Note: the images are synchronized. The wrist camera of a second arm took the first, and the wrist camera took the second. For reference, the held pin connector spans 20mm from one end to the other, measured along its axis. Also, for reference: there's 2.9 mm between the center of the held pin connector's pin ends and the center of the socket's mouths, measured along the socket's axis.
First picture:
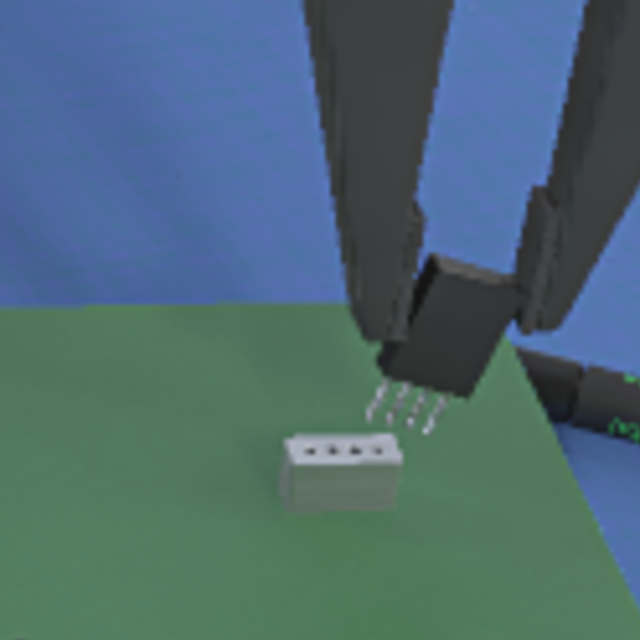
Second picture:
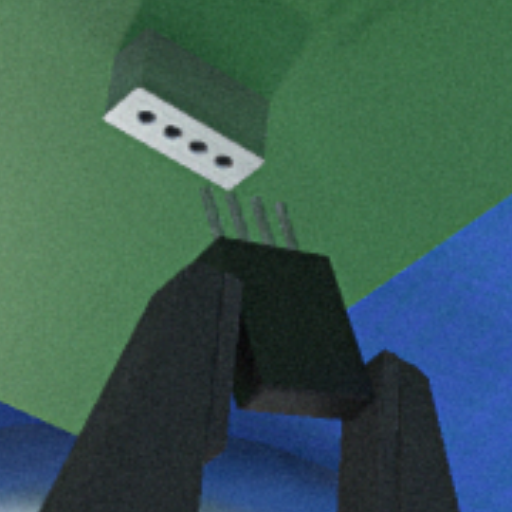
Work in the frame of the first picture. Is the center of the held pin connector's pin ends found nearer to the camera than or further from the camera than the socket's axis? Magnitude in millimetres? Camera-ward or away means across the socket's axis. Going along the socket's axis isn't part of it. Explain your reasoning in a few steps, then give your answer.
The first picture: leading end at [398, 425], socket at [344, 449]
The second picture: leading end at [243, 197], socket at [185, 140]
Let g be the gap along the axis, d the offset away from the first picture's camera, and s the offset to the right in the first picture
s ≈ 5.5 mm
In the first picture it looks 3.6 mm out along the axis: 0.8 g + 0.6 d - 0.01 s = 3.6
In the second picture it looks 4.0 mm out along the axis: 0.74 g - 0.43 d + 0.53 s = 4.0
Solving: g = 2.8 mm, d = 2.3 mm
So: Further, 2.3 mm

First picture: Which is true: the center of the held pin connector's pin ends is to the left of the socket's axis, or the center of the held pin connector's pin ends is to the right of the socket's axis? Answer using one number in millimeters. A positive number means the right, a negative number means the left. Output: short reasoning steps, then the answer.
Leading end at [398, 425], socket at [344, 449]
Gap along the axis ≈ 2.9 mm
Pushed straight in, it lands at [394, 446]
Its miss has a component of 48.8 px to the right
Scale that way ≈ 8.95 px/mm
Offset = 48.8 / 8.95 = 5.5 mm
So: 5.5

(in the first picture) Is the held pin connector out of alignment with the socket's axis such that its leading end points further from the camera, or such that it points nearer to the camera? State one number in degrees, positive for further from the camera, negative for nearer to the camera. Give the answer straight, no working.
-13

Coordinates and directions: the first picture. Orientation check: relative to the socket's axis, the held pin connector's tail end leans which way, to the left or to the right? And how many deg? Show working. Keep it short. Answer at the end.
Leading end at [398, 425]
20 mm back along its center line: [477, 272]
If it were straight, that would be at [427, 275]
The difference has a component of 50.0 px to the right
At about 9.39 px/mm, that's 50.0 / 9.39 = 5.3 mm
Its tail end leans asin(5.3 / 20) = 15° that way, so its leading end points to the left
So: Right, 15 deg

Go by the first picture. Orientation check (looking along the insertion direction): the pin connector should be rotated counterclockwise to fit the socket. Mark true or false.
False
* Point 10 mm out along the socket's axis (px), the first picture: [356, 377]
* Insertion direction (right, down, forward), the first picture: [-0.11, 0.77, 0.63]
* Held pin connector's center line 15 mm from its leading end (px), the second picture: [291, 349]
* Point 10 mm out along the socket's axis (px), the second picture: [172, 233]
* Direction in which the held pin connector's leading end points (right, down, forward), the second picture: [-0.34, -0.82, 0.46]
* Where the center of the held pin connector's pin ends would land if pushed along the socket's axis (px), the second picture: [245, 171]
